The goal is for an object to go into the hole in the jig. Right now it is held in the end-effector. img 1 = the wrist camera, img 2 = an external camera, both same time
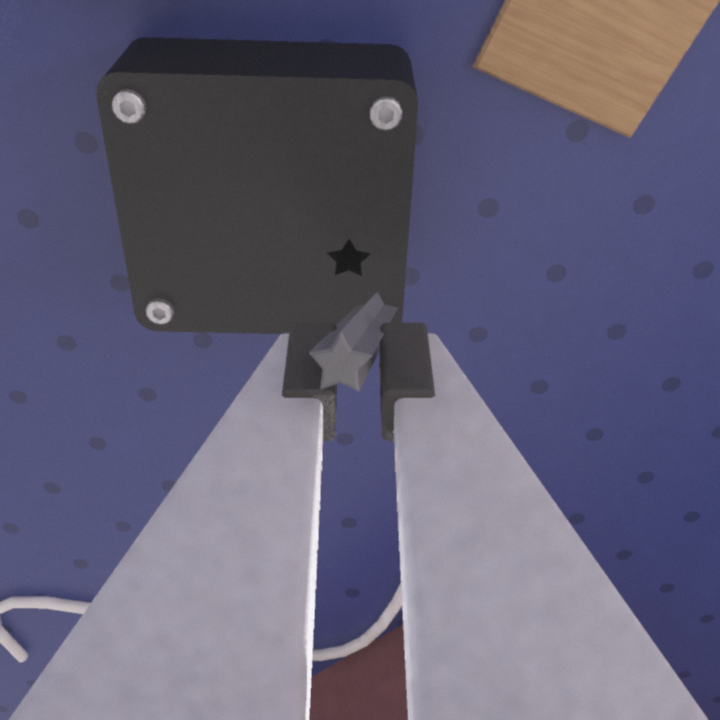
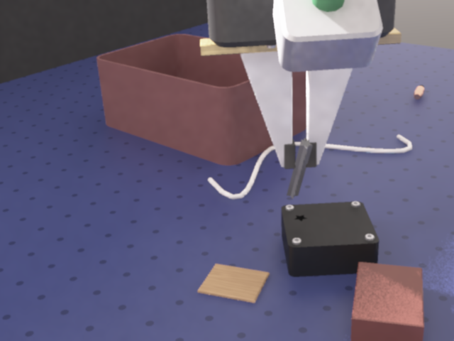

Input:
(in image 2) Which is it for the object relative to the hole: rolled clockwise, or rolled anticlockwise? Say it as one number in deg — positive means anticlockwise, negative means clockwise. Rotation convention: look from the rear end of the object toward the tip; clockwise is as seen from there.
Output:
2
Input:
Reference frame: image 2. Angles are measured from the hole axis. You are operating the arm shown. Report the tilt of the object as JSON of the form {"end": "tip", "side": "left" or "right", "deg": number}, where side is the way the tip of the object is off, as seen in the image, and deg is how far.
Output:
{"end": "tip", "side": "left", "deg": 10}
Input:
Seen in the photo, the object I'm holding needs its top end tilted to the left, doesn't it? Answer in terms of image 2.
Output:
Yes
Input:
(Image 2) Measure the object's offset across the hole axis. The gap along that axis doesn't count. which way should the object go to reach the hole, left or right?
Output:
right
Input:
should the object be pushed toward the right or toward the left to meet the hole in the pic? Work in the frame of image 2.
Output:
toward the right
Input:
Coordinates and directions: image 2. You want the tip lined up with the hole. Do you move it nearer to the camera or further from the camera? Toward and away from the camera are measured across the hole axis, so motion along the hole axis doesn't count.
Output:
nearer
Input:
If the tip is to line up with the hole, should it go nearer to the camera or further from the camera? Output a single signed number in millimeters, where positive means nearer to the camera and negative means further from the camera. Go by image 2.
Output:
1
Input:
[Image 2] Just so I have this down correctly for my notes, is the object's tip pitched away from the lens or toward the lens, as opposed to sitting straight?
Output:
Away
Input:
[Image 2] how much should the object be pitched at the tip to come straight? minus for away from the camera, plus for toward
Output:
+26°
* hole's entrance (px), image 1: (348, 259)
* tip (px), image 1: (376, 313)
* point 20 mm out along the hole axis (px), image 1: (347, 316)
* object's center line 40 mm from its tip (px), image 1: (350, 350)
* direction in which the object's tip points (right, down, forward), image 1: [0.11, -0.19, 0.98]
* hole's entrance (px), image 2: (300, 217)
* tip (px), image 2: (292, 194)
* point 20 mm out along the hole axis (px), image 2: (300, 190)
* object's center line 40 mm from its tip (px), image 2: (303, 154)
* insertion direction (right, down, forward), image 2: [0.05, 0.90, 0.43]
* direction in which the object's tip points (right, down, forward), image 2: [-0.08, 0.62, 0.78]
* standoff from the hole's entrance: 17 mm
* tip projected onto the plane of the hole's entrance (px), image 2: (292, 217)
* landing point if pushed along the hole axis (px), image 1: (375, 266)
